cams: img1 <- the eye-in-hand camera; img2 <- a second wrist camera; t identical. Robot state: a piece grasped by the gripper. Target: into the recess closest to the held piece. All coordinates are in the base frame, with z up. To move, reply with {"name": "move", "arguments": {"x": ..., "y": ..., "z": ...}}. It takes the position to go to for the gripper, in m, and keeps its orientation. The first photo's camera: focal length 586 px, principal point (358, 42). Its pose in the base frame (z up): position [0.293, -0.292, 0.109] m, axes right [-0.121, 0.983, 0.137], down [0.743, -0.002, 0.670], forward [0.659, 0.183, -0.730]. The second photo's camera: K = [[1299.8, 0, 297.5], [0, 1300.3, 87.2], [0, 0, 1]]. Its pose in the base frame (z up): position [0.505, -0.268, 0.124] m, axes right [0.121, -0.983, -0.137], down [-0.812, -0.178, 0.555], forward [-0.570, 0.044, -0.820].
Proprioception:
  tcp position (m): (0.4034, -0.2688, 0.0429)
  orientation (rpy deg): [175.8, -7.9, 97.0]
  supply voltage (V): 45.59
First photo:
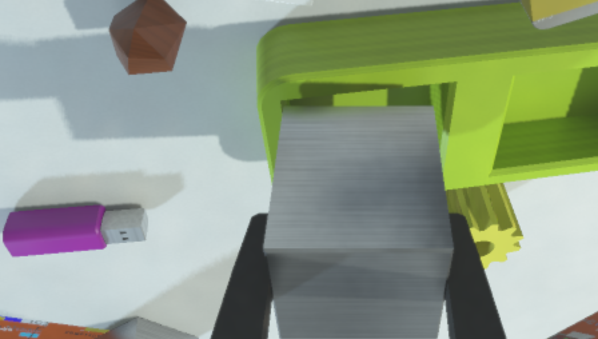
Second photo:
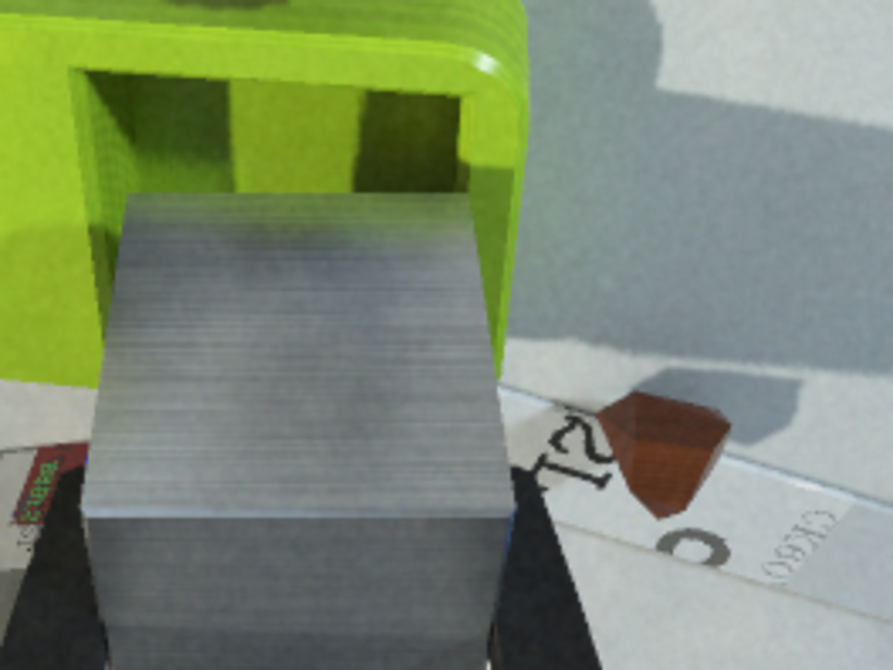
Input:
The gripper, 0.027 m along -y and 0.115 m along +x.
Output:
{"name": "move", "arguments": {"x": 0.5184, "y": -0.2958, "z": 0.0429}}
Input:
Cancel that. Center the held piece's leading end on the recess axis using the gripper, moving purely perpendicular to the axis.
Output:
{"name": "move", "arguments": {"x": 0.4073, "y": -0.2647, "z": 0.0429}}
